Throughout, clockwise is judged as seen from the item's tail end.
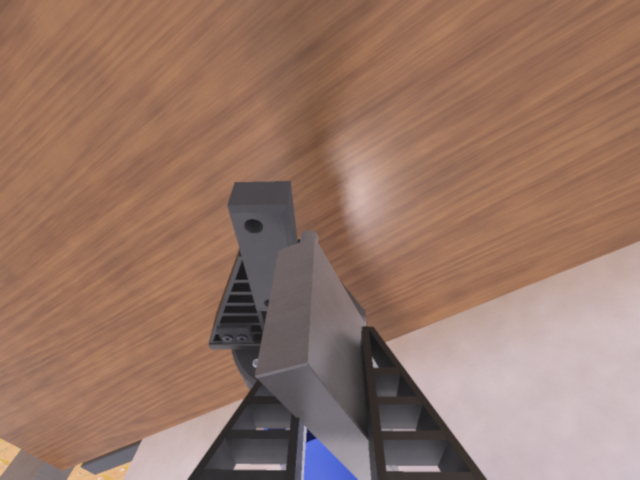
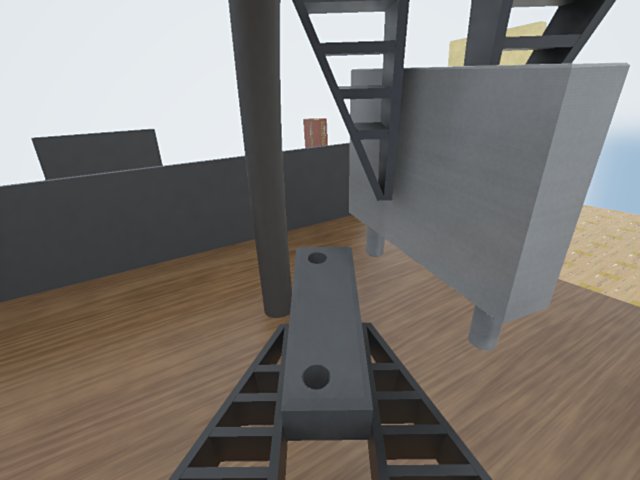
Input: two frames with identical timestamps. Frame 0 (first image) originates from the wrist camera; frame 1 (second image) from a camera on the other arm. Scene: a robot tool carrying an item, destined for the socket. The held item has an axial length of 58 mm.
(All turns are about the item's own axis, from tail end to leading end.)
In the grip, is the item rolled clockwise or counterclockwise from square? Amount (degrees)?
Counterclockwise, 23°
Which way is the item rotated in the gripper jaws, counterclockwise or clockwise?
Counterclockwise
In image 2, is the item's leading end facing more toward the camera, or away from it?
Away
